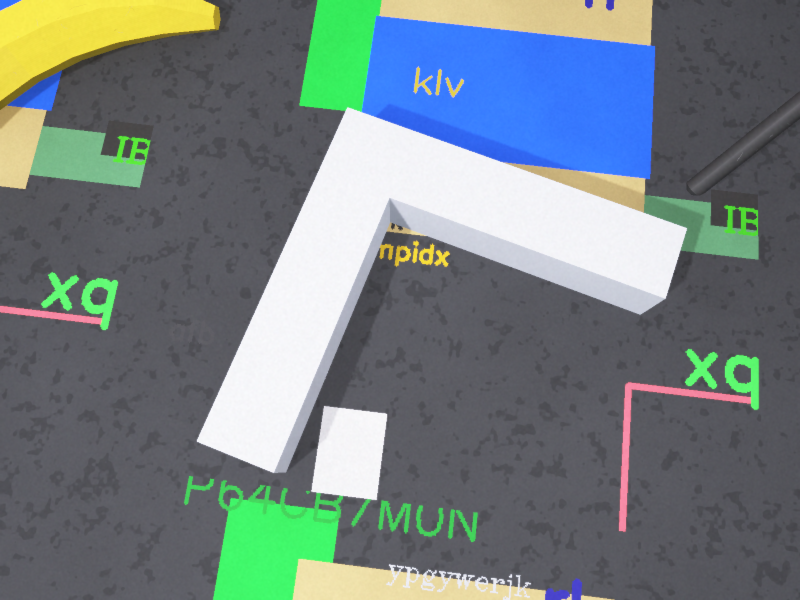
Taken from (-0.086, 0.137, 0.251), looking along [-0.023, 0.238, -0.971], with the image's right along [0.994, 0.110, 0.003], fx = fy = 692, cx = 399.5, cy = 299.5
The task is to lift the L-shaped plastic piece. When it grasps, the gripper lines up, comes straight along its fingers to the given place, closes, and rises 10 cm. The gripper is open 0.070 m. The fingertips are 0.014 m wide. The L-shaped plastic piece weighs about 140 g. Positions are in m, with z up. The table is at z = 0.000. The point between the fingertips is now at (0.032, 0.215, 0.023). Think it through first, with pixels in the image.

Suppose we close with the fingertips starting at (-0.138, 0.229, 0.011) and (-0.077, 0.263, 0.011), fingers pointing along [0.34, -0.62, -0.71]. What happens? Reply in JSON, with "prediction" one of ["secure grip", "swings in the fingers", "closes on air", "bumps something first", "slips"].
Open fingertips: (285, 200) and (458, 134)
Their height above the table: 0.011 m
Way in: clear.
The fingers overlap it by 0.022 m from their tips.
They meet a corner or a slope.
That's too steep for friction to hold.
Answer: {"prediction": "slips"}
